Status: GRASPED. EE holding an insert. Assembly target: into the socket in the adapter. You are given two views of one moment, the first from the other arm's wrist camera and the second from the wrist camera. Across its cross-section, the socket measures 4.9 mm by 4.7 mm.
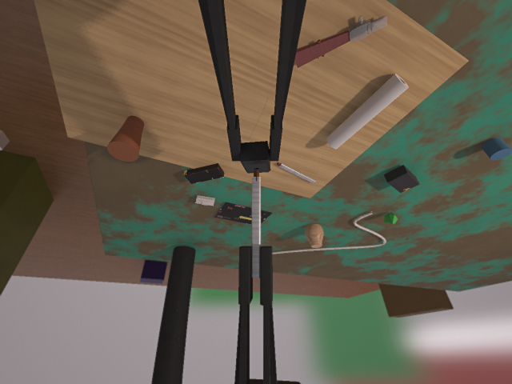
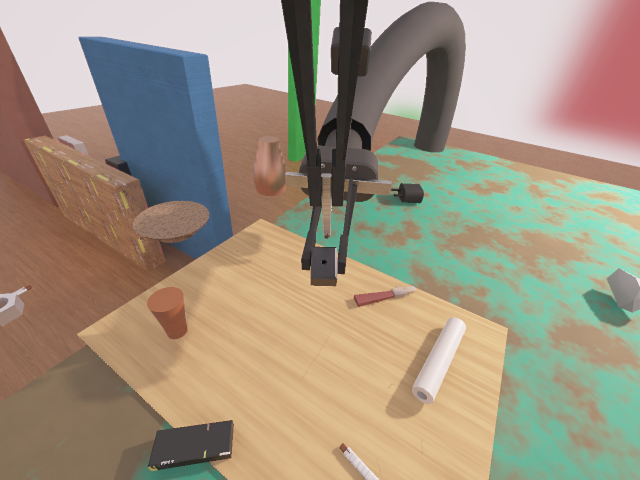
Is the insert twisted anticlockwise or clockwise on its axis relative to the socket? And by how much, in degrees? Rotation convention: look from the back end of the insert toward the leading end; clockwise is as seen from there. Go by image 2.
Unclear from this view: somewhere between 11° clockwise and 38° anticlockwise. I'd look again from closer, or from another side.
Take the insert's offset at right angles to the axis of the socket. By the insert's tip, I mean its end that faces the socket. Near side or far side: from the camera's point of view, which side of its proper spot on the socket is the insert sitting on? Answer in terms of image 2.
Far side
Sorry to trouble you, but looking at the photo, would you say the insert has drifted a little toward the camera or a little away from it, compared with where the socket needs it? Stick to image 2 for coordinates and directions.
away
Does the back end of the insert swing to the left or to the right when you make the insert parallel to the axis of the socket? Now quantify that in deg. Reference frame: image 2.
2° right
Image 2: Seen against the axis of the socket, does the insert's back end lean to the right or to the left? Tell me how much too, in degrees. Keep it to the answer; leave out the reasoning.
2° left
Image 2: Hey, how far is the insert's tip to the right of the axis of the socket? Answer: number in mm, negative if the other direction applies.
1.0
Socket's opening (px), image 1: (256, 168)
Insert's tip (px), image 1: (256, 170)
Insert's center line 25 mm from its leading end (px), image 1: (256, 207)
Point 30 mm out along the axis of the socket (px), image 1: (257, 207)
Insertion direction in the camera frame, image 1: [-0.03, -0.98, 0.20]
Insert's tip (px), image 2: (326, 237)
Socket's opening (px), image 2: (324, 261)
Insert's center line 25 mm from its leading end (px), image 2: (326, 218)
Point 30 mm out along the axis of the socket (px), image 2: (325, 242)
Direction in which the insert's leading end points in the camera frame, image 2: [0.02, 0.50, 0.87]
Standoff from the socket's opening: 6.8 mm
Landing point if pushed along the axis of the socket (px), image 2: (326, 241)
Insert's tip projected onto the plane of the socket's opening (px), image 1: (256, 161)
